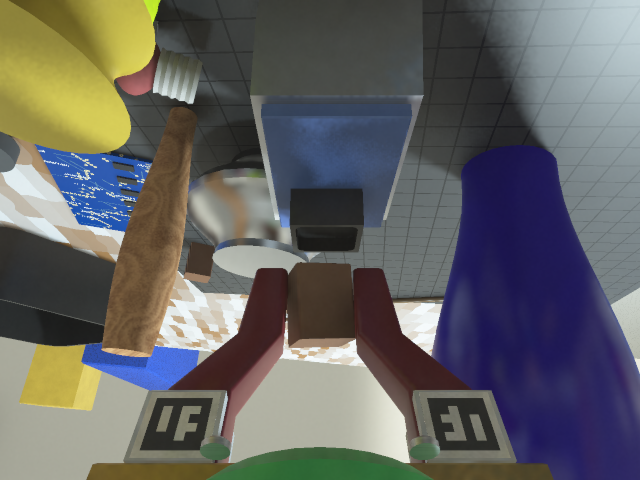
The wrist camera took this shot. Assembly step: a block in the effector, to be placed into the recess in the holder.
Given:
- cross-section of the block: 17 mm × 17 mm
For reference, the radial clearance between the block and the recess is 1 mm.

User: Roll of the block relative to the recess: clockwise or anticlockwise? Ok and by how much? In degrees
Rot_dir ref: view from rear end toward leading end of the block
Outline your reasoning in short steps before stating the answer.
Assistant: Across its leading end, its midline runs from x=290, y=270 to x=343, y=271
Matched to the recess, that would run from x=290, y=272 to x=344, y=269
So it's rolled about 15° clockwise
=> clockwise, 15°
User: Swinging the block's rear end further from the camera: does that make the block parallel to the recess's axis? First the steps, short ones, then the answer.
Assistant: If it were straight, the block would be seen about 70° from end-on
It's seen about 73° from end-on
Its rear end leans 73 - 70 = 3° further from the camera, so its leading end points nearer to the camera
=> no
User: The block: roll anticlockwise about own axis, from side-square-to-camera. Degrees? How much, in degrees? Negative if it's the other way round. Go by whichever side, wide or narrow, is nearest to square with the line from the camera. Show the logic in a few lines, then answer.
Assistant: Across its leading end, its midline runs from x=290, y=270 to x=343, y=271
Square to the camera, that would run from x=290, y=272 to x=344, y=269
So it's rolled about 16° clockwise
=> -16
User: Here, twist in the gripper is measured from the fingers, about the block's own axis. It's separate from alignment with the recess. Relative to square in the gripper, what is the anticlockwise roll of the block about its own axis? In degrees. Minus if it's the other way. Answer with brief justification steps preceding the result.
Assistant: Across its leading end, its midline runs from x=290, y=270 to x=343, y=271
Square in the fingers, that would run from x=290, y=272 to x=344, y=269
So it's rolled about 15° clockwise
=> -15
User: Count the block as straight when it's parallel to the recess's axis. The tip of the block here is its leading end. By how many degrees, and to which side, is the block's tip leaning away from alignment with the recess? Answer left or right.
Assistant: 3 degrees, left
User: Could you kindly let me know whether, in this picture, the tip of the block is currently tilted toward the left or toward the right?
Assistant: The tip is tilted toward the left.
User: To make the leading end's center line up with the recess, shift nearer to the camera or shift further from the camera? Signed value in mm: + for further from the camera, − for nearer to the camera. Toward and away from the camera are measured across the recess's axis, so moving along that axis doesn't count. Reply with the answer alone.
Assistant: -0.9
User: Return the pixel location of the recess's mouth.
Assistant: x=326, y=239
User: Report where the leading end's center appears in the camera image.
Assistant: x=317, y=271
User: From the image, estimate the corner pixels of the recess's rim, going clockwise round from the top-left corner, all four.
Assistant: x=295, y=227, x=358, y=227, x=354, y=250, x=297, y=250
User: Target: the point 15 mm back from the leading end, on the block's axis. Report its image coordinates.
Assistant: x=320, y=318
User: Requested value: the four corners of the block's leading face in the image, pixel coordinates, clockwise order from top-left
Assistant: x=296, y=262, x=351, y=263, x=335, y=279, x=285, y=278
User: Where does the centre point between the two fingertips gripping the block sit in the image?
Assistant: x=320, y=280
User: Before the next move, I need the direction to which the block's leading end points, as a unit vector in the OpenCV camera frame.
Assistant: [-0.06, -0.93, 0.35]
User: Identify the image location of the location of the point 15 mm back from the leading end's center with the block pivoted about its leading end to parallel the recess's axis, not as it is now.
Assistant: x=317, y=318
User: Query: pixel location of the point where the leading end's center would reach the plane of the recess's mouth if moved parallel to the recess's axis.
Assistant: x=317, y=240
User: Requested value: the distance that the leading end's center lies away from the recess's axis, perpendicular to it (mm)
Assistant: 3.0 mm
